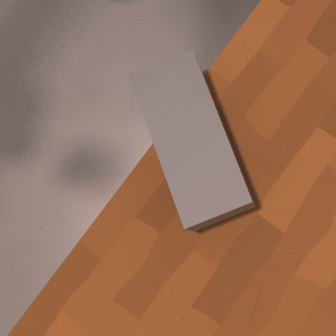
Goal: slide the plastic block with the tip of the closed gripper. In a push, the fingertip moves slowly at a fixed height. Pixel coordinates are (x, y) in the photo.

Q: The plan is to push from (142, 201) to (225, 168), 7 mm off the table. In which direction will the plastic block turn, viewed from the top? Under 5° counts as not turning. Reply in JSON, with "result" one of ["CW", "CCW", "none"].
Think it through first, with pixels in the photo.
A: In the photo, it goes mostly right.
The center of mass is at (193, 142). Projected to the push's height, it's at (196, 146).
The push's line passes below the center of mass.
Pushing right, below the center of mass, turns it counterclockwise.
Answer: {"result": "CCW"}
